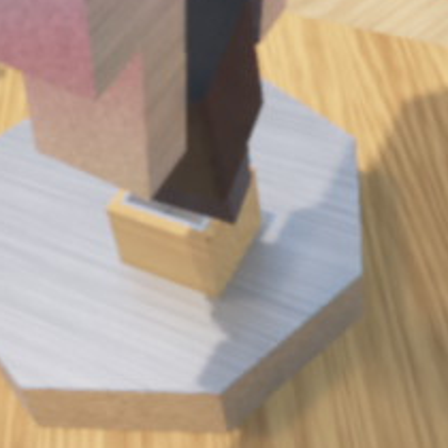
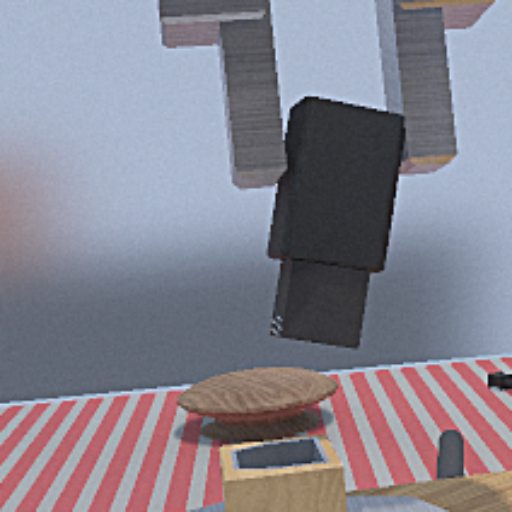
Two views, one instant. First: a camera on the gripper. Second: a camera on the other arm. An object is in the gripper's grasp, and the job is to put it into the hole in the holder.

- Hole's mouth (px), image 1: (180, 186)
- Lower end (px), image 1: (204, 175)
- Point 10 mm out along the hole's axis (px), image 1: (173, 151)
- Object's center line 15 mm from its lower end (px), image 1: (193, 134)
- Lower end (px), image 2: (311, 341)
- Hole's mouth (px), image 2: (278, 454)
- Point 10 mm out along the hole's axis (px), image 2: (273, 402)
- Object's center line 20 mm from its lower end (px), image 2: (327, 241)
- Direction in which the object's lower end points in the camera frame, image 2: [-0.15, 0.99, -0.04]
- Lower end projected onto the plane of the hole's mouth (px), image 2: (319, 432)
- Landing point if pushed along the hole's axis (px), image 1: (216, 240)

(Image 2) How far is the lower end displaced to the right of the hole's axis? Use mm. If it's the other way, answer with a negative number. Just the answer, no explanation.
+8.3

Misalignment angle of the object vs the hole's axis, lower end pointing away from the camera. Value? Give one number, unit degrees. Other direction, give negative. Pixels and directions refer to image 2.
-9

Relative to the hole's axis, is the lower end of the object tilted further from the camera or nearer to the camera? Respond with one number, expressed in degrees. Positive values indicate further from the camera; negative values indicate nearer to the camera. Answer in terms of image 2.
-9

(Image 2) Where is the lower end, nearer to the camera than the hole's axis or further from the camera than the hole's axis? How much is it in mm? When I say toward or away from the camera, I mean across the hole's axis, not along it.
13.7 mm further

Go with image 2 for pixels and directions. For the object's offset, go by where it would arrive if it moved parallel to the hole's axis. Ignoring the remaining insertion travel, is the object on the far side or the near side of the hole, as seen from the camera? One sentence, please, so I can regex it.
It is on the far side.

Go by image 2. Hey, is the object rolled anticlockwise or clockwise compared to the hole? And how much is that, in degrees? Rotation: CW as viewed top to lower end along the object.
5° anticlockwise

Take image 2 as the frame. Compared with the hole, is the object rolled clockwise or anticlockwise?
Anticlockwise

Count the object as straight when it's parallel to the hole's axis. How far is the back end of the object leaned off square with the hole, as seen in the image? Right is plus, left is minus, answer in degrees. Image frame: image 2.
14°

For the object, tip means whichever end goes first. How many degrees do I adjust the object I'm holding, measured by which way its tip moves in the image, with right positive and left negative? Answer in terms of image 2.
14°

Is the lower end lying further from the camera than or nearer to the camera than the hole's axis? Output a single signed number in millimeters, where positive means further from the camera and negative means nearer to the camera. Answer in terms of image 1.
-15.3

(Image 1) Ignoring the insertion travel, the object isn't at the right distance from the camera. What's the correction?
Move it farther from the camera.

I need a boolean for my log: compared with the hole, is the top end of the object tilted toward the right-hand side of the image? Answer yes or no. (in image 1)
no

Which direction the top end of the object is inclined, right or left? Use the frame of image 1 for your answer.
It is inclined to the left.

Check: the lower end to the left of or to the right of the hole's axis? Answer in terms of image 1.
Right

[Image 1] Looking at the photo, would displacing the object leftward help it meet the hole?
Yes
